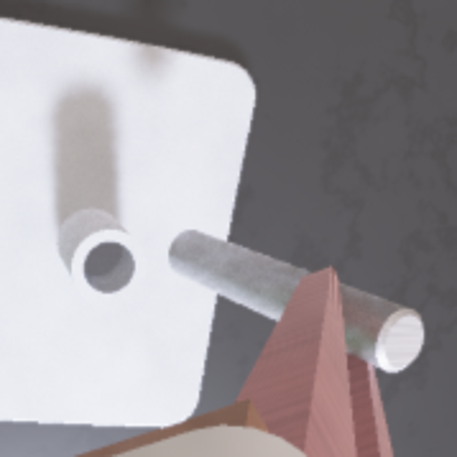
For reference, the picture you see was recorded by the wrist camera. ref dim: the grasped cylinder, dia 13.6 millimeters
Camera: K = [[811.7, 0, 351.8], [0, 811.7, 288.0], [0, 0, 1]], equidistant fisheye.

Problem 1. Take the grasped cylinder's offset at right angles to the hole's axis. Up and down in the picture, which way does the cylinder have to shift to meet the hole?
Down

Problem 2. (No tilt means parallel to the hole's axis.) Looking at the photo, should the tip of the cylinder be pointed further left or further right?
It should be pointed further right.

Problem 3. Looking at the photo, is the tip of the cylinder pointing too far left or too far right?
It's pointing too far left.

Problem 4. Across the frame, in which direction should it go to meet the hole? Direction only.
left

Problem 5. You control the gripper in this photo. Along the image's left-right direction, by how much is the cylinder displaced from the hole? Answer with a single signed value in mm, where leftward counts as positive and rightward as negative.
-21.0 mm
